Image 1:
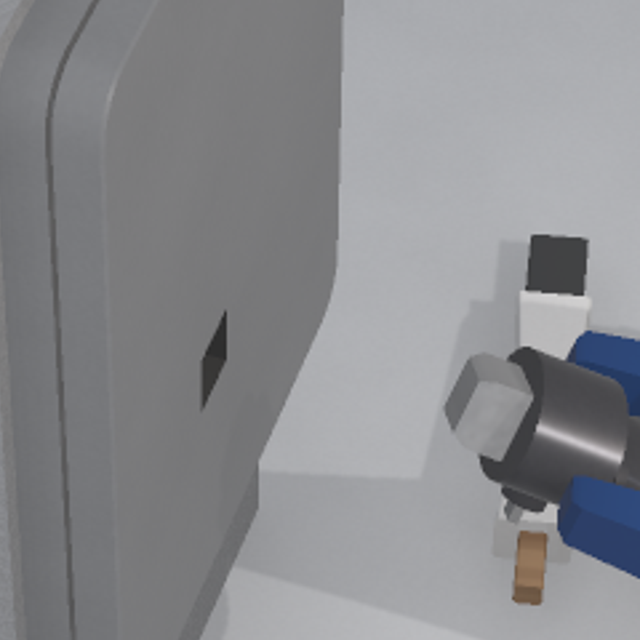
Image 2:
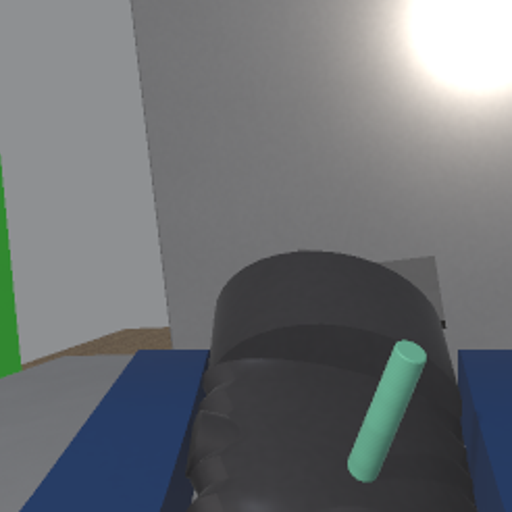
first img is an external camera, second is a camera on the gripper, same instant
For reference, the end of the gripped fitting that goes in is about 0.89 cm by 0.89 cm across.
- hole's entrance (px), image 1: (213, 360)
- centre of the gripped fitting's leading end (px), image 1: (461, 394)
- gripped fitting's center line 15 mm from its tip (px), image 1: (576, 438)
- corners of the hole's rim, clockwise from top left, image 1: (226, 308), (226, 359), (201, 412), (200, 361)
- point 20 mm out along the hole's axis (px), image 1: (374, 402)
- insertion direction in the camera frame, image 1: [-0.93, -0.23, 0.30]
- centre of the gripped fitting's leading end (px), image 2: (327, 288)
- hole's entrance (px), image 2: (405, 295)
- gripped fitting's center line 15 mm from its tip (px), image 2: (335, 391)
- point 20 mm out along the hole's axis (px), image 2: (372, 331)
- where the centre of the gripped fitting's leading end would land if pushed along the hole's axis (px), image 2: (388, 245)
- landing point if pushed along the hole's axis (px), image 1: (210, 330)
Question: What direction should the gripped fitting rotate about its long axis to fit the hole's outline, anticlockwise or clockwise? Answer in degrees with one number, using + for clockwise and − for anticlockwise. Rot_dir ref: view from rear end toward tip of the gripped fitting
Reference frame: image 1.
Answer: -30
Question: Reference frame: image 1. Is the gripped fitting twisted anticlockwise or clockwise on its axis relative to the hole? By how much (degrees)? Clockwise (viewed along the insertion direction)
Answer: 30° clockwise
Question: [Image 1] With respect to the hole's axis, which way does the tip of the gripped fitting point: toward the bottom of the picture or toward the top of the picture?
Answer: up
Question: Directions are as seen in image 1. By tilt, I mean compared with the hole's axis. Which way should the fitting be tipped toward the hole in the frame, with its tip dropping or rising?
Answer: dropping
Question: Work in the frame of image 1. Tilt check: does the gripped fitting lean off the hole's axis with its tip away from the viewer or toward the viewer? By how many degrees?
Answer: 28° toward
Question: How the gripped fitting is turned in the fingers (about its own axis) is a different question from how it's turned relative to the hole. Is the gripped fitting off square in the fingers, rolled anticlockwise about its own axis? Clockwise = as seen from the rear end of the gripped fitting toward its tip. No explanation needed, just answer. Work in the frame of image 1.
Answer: no
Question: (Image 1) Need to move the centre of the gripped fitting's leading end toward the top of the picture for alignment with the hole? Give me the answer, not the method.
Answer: no
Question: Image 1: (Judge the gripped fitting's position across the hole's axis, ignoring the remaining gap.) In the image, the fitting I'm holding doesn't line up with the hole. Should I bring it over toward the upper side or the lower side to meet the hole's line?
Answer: lower
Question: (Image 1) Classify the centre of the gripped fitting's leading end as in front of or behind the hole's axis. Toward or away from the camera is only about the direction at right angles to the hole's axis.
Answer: in front
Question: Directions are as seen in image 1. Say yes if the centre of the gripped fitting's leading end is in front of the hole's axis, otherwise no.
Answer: yes
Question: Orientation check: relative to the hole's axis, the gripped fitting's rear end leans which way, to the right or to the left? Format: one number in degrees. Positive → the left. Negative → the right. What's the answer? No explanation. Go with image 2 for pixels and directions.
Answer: -16
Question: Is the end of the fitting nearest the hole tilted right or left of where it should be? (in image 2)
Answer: left
